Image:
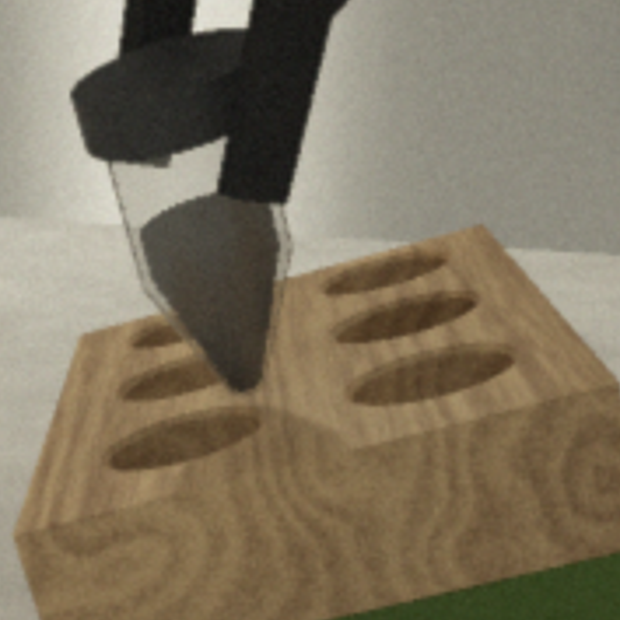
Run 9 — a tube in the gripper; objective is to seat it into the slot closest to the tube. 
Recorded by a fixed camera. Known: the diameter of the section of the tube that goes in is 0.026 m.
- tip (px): [247, 387]
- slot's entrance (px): [183, 437]
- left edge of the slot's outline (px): [107, 458]
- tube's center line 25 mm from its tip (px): [213, 256]
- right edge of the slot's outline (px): [259, 415]
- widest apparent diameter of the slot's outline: 157 px
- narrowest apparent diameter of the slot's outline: 43 px
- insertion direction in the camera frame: [0.28, 0.89, 0.37]
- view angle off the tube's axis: 63.8°
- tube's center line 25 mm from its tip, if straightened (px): [211, 248]
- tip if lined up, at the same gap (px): [177, 418]
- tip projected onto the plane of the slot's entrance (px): [251, 405]
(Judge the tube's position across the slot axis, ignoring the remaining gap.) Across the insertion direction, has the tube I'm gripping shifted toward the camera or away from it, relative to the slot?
It has shifted away from the camera.
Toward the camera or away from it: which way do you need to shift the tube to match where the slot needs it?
Toward
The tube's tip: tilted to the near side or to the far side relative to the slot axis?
far side
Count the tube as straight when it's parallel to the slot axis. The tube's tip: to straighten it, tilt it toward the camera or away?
Toward, by 11.4°.
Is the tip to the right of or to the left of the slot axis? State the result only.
right
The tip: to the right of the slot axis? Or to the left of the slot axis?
right
